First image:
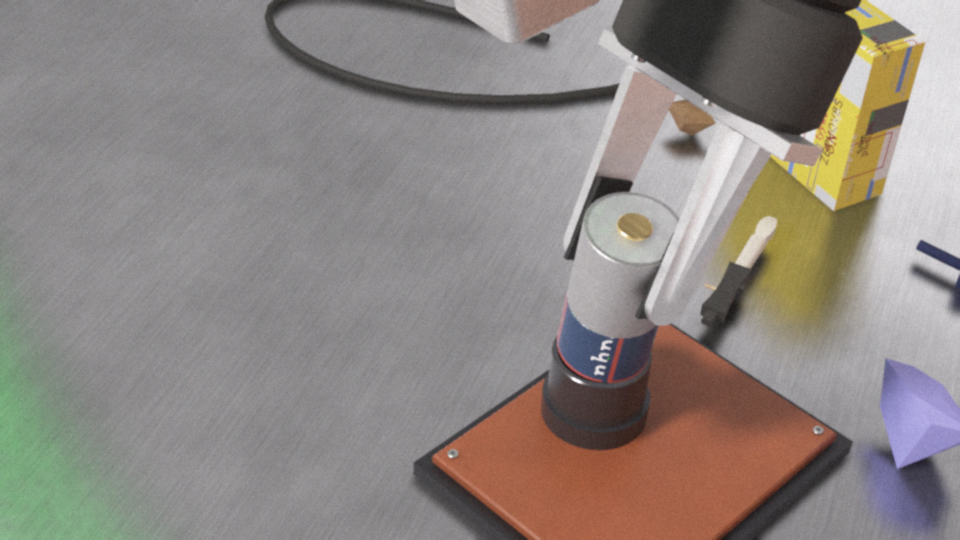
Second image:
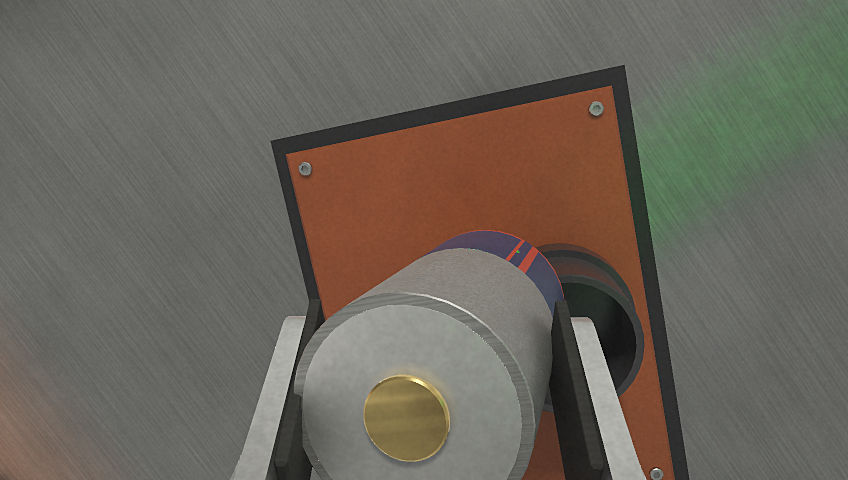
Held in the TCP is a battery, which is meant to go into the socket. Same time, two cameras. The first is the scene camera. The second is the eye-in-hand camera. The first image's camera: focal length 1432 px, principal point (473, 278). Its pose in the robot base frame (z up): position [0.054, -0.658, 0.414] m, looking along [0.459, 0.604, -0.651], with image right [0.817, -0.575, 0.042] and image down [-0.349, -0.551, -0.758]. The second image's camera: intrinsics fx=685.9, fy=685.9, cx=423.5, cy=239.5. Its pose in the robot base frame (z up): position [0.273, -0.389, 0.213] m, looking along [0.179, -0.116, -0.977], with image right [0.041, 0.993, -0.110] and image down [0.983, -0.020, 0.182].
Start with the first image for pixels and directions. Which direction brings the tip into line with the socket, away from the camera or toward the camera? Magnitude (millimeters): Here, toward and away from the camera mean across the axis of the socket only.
Away, 28 mm
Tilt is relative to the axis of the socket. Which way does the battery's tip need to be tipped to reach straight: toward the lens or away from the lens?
Toward the lens, by 8°.
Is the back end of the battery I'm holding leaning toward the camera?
Yes.
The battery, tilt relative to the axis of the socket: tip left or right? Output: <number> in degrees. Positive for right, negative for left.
-4
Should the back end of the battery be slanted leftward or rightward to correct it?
It should be slanted leftward.
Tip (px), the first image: (603, 345)
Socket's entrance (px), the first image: (602, 351)
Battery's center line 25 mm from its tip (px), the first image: (615, 300)
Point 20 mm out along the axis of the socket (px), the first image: (607, 312)
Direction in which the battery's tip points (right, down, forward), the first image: [-0.10, 0.65, 0.75]
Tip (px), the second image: (487, 305)
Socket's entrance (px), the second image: (568, 346)
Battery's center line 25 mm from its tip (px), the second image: (463, 338)
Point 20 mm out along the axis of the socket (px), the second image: (577, 375)
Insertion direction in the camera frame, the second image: [0.11, -0.18, 0.98]
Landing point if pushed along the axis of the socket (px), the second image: (489, 274)
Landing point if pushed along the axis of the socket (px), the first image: (595, 403)
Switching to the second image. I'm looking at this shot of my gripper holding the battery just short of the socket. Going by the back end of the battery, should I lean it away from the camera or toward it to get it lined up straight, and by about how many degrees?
Away from the camera, 3°
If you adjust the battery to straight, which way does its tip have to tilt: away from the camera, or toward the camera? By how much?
Toward the camera, 3 degrees
